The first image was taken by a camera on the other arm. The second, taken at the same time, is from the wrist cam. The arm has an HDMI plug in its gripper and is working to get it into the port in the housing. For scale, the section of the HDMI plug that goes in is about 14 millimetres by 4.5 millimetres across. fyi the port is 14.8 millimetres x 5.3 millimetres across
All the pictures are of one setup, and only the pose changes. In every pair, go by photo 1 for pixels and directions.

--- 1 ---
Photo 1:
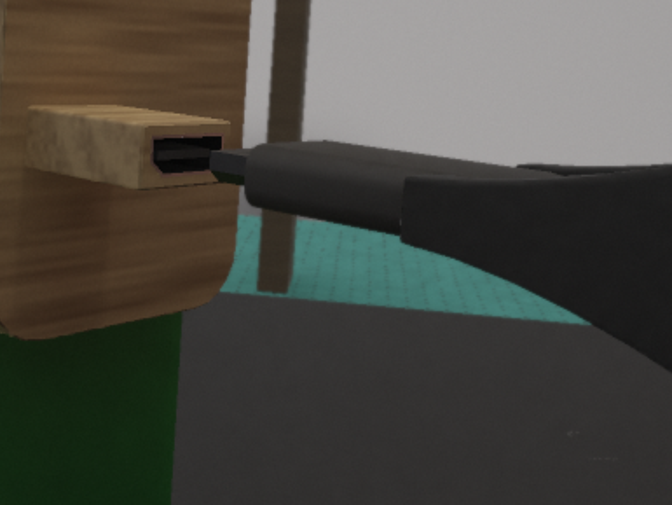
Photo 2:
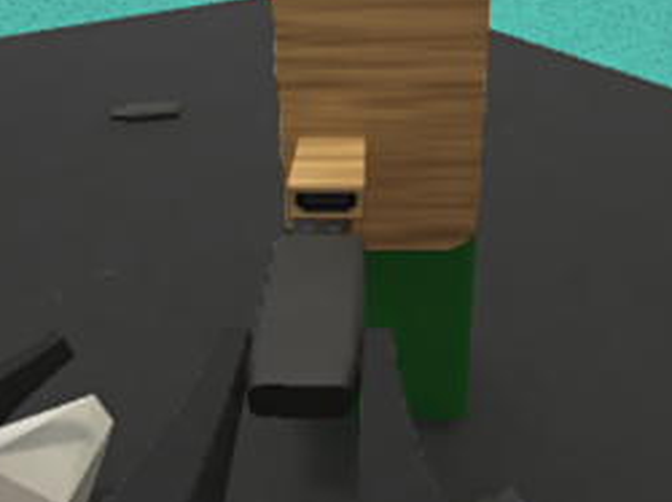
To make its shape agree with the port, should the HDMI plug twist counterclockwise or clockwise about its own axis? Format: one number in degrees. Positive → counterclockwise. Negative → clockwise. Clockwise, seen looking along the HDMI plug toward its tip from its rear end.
0

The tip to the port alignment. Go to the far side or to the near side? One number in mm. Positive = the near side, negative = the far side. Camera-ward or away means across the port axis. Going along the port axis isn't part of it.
0.0

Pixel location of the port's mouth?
[187, 154]

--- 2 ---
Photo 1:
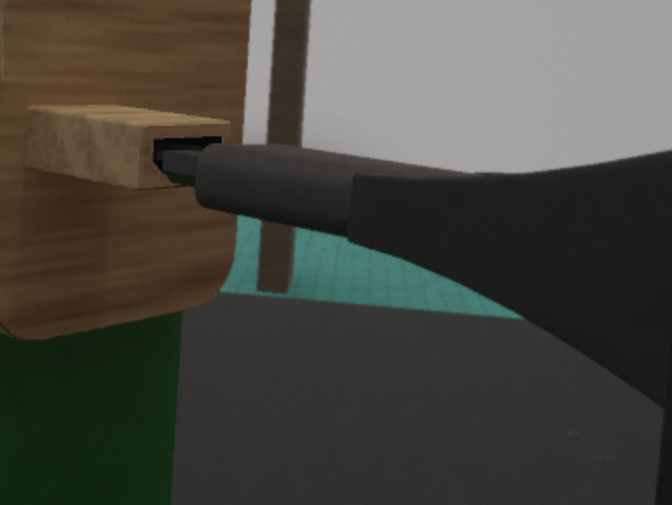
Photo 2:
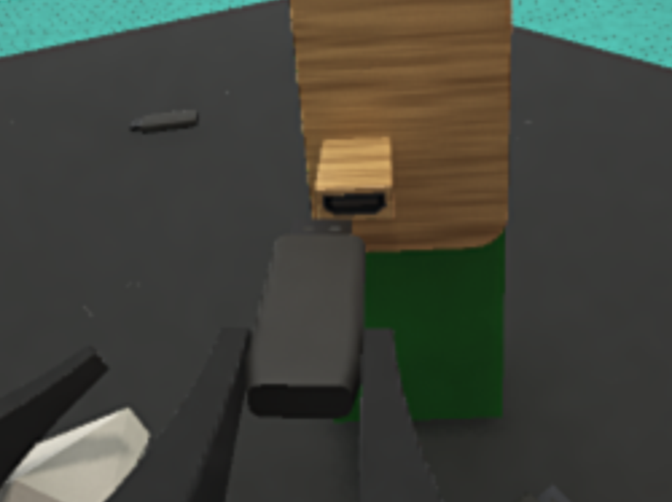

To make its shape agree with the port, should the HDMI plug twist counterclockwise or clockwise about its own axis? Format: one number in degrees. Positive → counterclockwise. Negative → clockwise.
3

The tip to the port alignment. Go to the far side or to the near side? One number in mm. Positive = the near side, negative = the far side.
-7.1

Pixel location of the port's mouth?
[187, 154]

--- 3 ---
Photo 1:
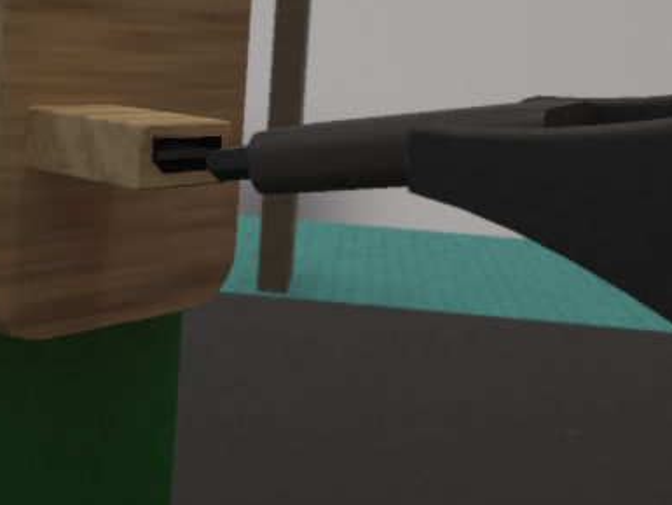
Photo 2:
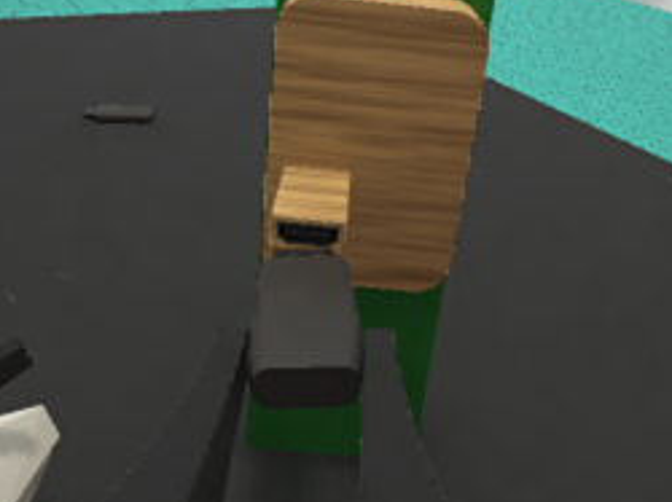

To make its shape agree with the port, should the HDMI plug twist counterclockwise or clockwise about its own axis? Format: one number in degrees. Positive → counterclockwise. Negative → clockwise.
-4

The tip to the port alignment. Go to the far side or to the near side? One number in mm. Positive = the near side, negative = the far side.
0.0

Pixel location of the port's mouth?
[187, 154]

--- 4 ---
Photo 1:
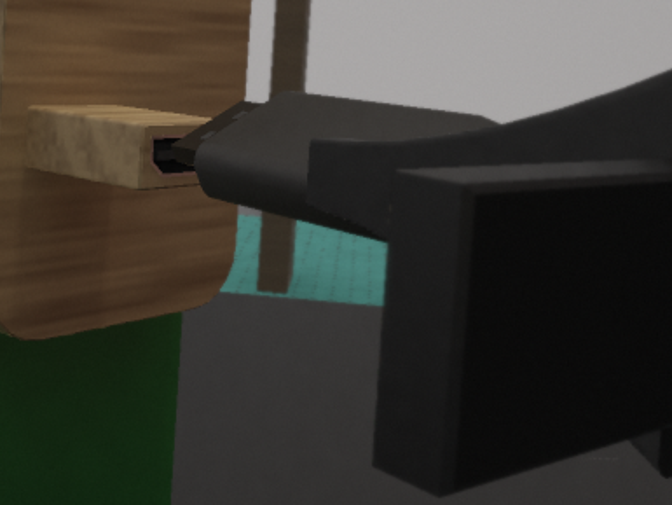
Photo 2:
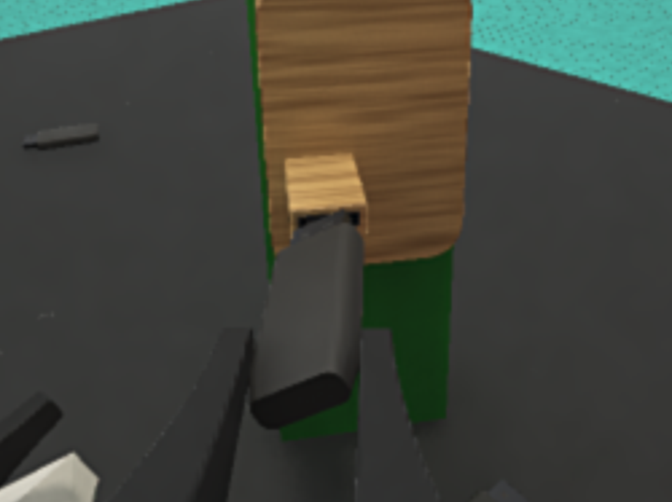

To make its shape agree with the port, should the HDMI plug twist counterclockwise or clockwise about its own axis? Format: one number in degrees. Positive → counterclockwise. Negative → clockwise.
-27

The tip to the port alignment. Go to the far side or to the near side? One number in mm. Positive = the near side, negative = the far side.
-2.6

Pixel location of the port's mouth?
[187, 154]

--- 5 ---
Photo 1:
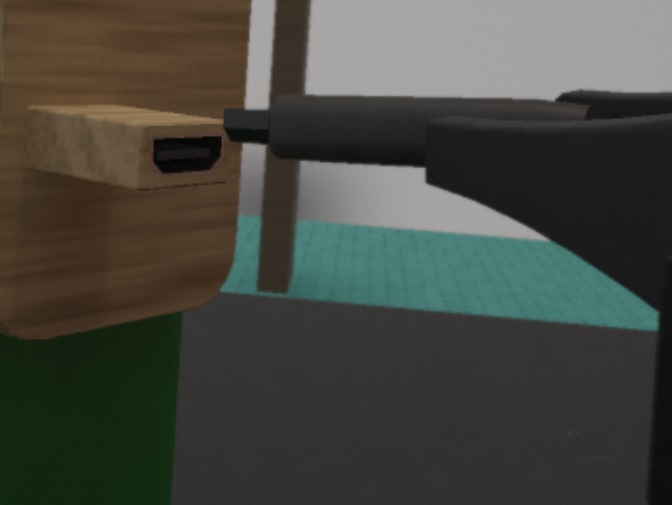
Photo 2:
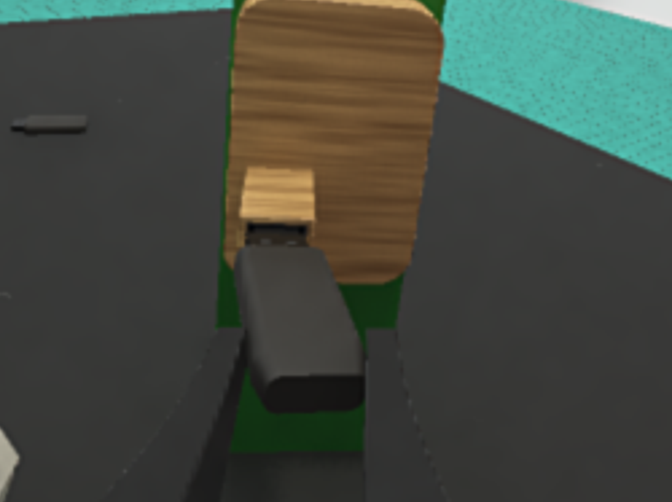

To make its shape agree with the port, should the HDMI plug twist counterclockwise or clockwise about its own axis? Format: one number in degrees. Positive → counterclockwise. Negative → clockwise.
6

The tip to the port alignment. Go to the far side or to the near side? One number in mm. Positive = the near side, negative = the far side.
-1.3

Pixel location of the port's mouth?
[187, 154]

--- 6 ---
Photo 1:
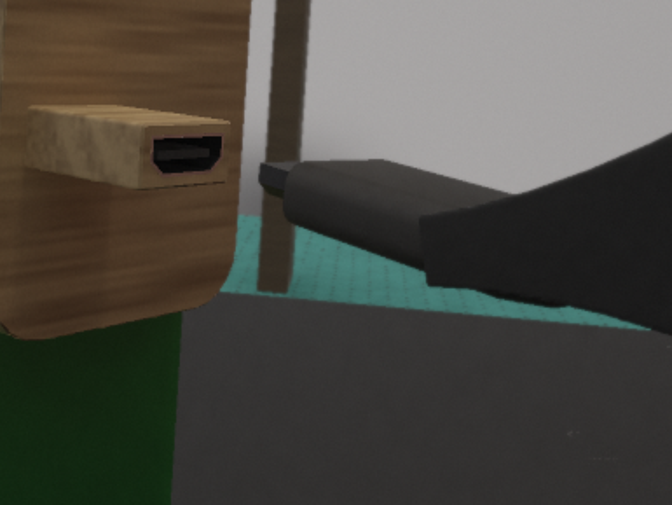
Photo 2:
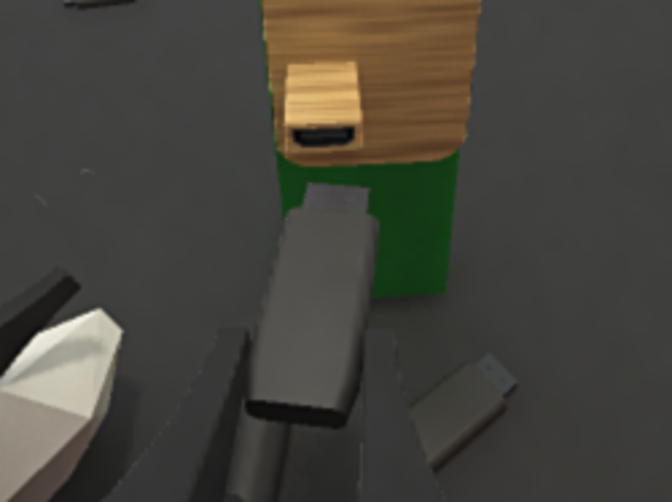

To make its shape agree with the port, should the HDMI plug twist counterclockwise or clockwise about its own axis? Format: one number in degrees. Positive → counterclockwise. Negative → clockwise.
0

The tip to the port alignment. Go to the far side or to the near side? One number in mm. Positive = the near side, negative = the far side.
3.3

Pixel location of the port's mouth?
[187, 154]
